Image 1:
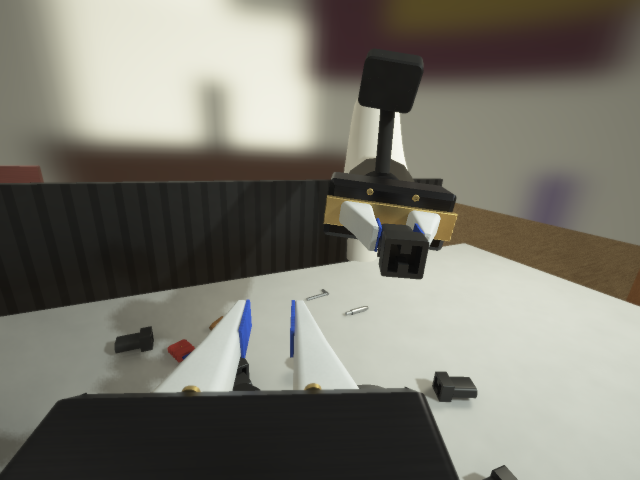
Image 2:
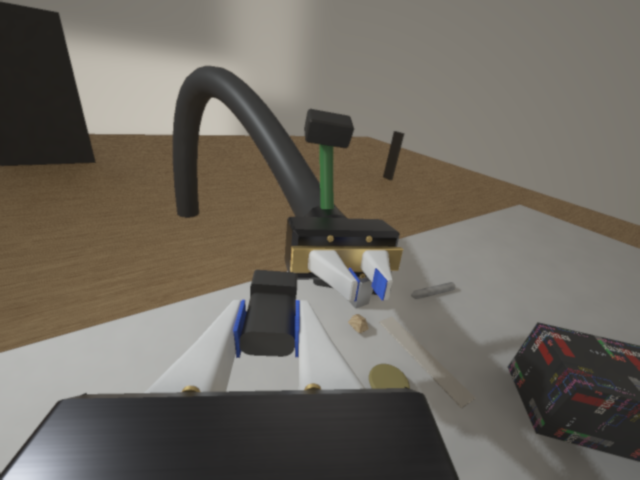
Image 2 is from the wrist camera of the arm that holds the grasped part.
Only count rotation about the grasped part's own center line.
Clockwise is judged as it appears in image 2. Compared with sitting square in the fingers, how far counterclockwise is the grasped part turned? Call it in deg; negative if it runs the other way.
-4

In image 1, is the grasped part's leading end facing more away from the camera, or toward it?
Toward

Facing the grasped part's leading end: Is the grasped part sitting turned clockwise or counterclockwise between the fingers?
Counterclockwise
